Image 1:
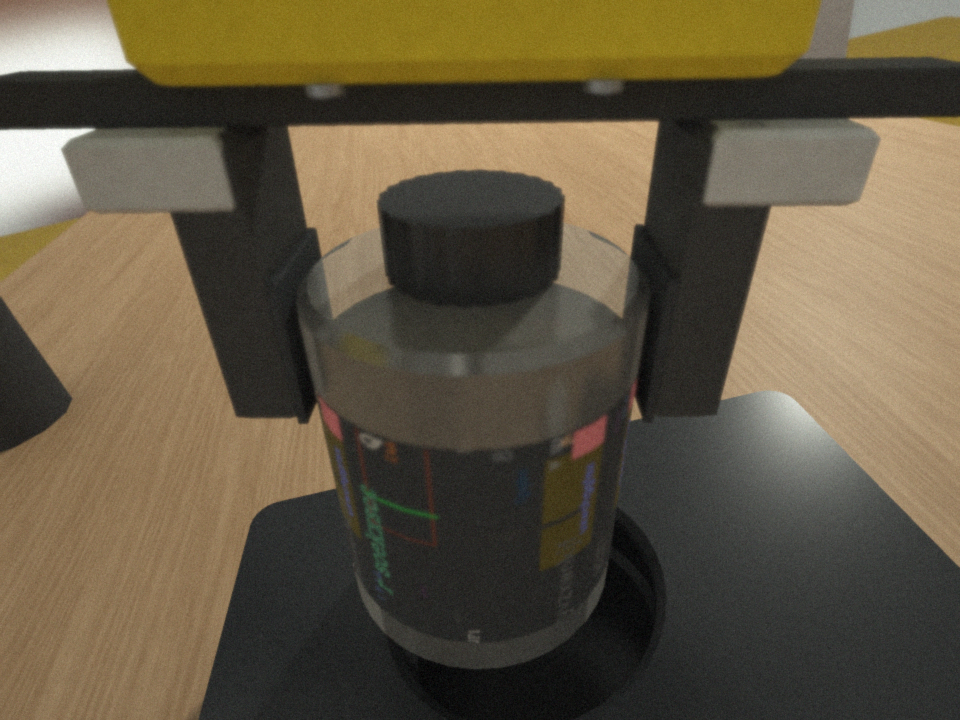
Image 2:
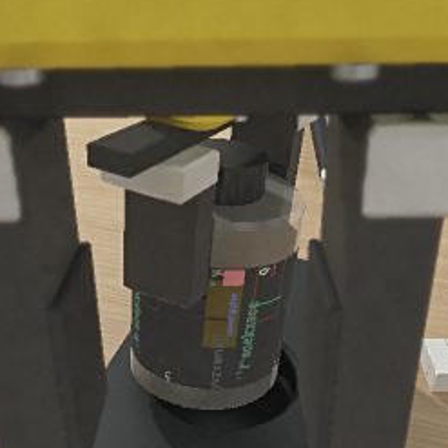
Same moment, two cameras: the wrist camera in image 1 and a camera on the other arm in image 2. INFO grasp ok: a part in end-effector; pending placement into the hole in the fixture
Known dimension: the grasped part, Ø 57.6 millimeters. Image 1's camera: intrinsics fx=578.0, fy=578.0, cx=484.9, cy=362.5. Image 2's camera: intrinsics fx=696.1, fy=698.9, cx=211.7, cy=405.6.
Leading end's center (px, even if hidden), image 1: (481, 551)
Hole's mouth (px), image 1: (520, 583)
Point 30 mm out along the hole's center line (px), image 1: (499, 494)
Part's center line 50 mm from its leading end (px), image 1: (476, 376)
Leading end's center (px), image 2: (203, 368)
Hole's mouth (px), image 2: (223, 371)
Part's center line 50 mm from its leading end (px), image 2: (215, 250)
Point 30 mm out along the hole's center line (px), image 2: (227, 313)
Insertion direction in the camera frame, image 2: [-0.03, 0.69, 0.72]
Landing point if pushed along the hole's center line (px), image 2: (203, 379)
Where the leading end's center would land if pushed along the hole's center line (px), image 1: (486, 568)
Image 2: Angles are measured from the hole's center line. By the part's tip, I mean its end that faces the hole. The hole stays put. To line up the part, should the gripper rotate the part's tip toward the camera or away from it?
Rotate the tip 9° away from the camera.
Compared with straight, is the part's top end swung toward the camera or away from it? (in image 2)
The top end is swung away from the camera.
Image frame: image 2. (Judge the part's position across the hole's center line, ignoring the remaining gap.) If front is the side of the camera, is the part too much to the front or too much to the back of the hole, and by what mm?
Too much to the front, 5.1 mm.
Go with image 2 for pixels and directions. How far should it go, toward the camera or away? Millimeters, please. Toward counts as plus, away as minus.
-5.1 mm
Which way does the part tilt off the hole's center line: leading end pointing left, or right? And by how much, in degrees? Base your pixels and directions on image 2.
Left, 3°
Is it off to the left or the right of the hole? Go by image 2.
left
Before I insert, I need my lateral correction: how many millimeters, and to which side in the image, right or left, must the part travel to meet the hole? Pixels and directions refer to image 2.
8.3 mm, right
